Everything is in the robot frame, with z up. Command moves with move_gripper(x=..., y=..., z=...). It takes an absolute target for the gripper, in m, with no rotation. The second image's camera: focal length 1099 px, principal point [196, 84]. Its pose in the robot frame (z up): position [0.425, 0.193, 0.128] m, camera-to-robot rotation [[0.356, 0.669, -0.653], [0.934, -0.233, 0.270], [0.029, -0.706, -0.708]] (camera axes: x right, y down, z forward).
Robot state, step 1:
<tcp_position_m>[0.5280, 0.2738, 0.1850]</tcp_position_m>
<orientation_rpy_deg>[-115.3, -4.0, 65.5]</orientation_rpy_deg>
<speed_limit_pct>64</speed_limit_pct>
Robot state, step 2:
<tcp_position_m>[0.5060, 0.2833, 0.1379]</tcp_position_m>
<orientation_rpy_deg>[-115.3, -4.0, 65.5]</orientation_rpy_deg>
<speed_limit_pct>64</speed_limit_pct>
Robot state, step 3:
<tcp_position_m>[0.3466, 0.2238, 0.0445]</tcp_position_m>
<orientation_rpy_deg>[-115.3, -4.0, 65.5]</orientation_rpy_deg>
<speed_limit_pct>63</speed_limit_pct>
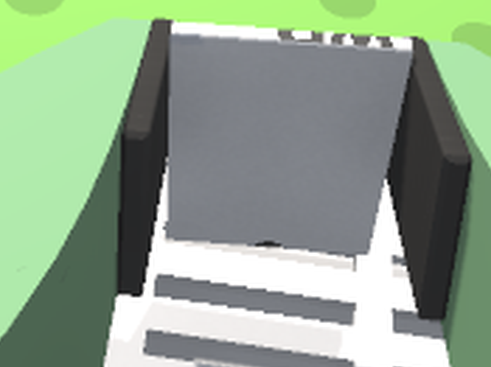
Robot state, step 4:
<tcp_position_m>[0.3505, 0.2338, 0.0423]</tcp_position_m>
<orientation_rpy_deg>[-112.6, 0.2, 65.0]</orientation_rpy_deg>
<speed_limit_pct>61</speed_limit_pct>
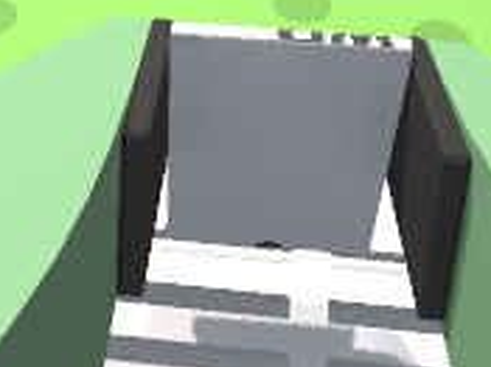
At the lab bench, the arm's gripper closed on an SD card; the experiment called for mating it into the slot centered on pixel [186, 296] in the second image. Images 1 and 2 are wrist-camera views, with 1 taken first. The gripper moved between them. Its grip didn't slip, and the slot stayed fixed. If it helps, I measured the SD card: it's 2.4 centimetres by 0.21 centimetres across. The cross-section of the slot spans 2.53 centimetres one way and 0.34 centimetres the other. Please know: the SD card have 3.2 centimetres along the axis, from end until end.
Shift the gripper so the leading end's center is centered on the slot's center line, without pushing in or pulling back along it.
move_gripper(x=0.3499, y=0.2239, z=0.0423)

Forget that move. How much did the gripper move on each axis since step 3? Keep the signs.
[0.0039, 0.0100, -0.0022]
